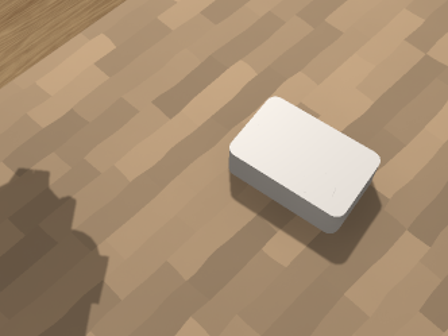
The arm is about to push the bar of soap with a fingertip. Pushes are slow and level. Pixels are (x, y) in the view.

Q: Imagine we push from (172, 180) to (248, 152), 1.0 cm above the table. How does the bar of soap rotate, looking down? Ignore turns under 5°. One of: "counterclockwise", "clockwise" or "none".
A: clockwise
